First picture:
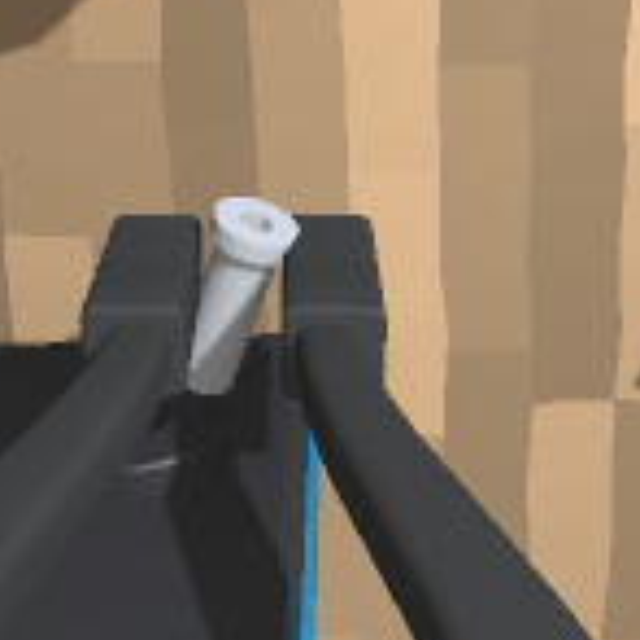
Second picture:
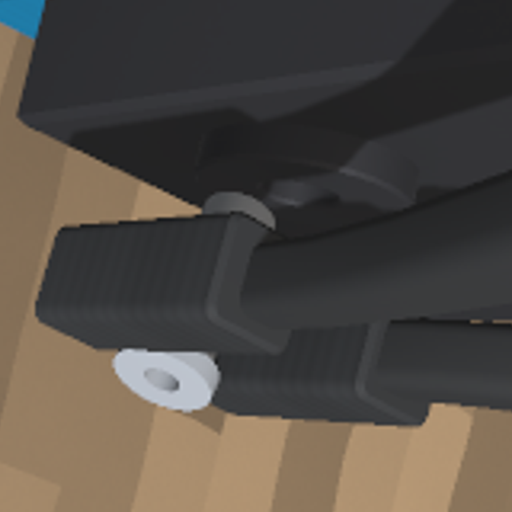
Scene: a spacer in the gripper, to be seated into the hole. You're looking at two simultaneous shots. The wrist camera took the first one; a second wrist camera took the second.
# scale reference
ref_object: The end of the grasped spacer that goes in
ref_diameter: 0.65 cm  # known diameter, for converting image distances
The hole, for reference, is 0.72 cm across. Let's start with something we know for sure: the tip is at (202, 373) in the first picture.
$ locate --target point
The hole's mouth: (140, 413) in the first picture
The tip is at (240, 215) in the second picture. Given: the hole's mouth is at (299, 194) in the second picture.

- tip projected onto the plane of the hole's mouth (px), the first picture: (206, 411)
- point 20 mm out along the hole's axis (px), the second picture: (253, 399)
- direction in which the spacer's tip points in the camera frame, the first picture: [-0.30, 0.87, 0.40]
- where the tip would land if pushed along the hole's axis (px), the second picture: (250, 169)
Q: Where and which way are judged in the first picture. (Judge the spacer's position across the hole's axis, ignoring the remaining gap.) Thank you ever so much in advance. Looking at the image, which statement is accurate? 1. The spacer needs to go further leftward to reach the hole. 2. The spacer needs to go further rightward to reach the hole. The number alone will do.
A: 1
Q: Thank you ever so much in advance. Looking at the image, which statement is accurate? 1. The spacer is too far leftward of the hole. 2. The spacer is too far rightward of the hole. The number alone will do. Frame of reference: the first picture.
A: 2
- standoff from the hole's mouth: 4.5 mm
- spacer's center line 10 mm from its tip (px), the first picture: (230, 296)
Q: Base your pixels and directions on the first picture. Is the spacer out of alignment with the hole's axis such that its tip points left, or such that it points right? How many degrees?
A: left, 20°
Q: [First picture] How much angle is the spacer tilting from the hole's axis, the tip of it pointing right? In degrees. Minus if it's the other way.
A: -20
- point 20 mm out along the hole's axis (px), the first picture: (119, 237)
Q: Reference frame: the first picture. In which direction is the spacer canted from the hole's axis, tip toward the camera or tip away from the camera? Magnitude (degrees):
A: away, 12°
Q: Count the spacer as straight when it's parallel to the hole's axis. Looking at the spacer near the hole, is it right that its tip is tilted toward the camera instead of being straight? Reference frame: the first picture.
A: No
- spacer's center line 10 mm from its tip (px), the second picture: (200, 299)
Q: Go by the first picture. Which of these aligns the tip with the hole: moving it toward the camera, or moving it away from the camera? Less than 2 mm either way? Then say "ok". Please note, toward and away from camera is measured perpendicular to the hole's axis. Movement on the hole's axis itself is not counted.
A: ok
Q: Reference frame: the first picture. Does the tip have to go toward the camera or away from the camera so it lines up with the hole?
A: away
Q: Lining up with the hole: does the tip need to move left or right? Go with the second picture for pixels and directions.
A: right
